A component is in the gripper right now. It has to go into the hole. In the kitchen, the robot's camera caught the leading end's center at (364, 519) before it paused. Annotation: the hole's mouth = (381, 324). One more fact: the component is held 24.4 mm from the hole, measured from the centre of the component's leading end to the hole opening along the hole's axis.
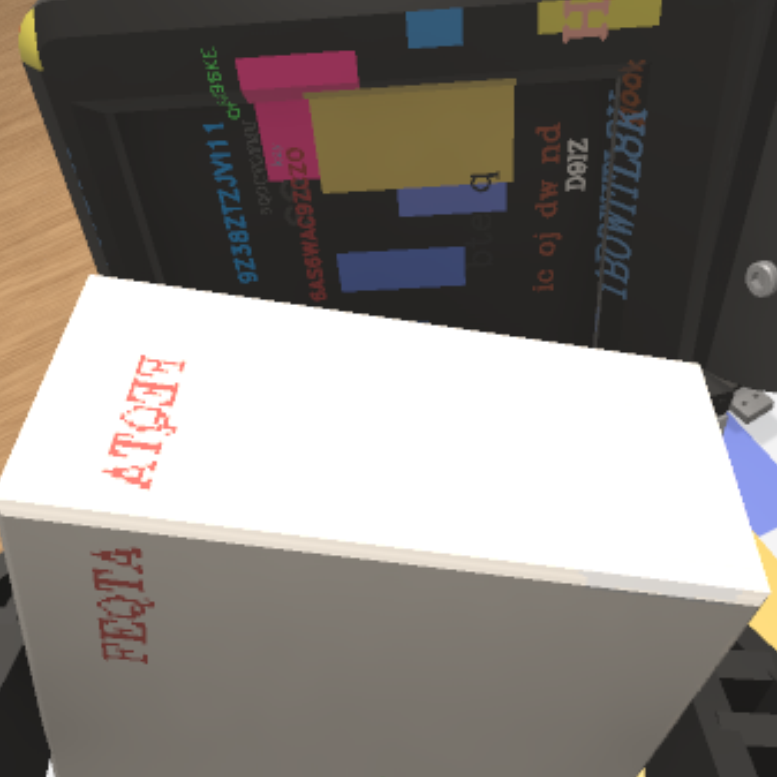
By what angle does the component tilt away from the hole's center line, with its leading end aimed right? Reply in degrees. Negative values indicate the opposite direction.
0.0
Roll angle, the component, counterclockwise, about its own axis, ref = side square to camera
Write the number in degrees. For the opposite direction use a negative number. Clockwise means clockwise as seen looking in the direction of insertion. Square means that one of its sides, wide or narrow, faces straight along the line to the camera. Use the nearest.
-5.1
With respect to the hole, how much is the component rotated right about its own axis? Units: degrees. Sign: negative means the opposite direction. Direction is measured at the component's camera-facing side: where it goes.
+13.6
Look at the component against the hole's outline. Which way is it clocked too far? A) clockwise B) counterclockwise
A
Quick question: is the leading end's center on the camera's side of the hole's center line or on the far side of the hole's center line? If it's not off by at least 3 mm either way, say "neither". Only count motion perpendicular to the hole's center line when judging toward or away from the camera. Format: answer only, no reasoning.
far side
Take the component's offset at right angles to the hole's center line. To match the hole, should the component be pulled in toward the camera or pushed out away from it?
Pulled in
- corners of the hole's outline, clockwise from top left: (98, 123), (624, 87), (588, 472), (213, 487)
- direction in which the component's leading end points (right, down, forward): [0.02, -0.73, 0.68]
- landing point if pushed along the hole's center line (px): (375, 354)
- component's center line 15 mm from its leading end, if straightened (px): (355, 657)
